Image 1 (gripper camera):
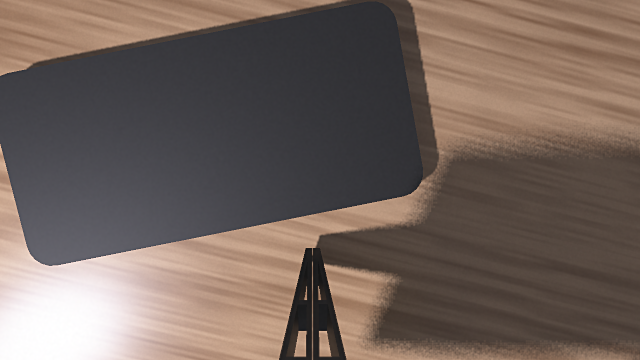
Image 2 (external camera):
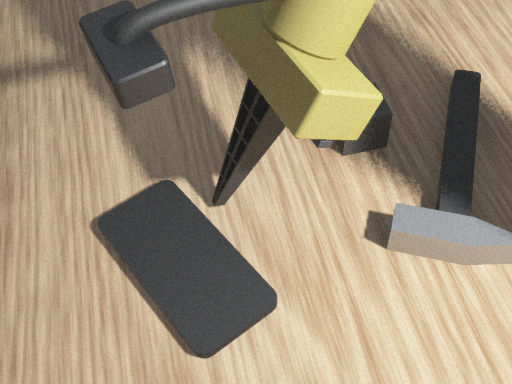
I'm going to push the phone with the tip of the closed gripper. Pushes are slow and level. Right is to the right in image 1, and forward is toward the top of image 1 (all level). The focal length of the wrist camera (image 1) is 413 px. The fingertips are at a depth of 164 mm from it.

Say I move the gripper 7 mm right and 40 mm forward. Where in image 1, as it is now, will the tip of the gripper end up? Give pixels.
[330, 155]

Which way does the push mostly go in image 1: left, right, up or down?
up

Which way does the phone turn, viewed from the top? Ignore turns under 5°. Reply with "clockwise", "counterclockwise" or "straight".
counterclockwise

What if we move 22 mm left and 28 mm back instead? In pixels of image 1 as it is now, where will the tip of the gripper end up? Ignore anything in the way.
[257, 326]

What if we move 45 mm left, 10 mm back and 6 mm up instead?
[196, 288]

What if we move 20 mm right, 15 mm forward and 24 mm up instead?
[373, 232]
